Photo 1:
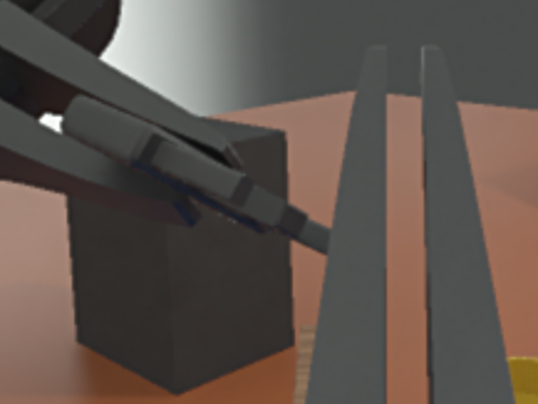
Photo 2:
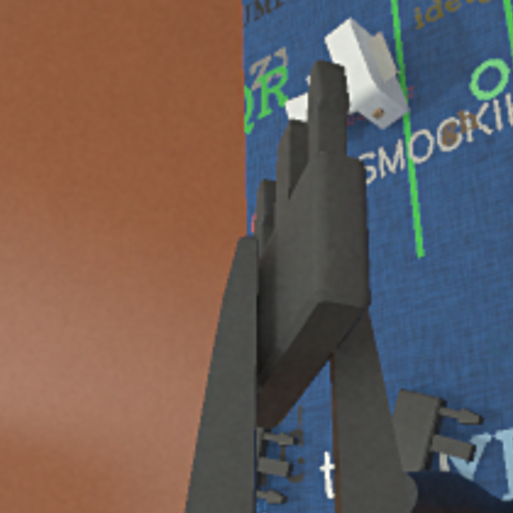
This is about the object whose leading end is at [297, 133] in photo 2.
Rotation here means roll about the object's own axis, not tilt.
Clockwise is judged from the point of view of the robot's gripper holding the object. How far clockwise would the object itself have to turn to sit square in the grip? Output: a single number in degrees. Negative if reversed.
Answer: -17

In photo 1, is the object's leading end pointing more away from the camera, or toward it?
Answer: Toward

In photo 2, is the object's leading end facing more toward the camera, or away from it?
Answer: Away
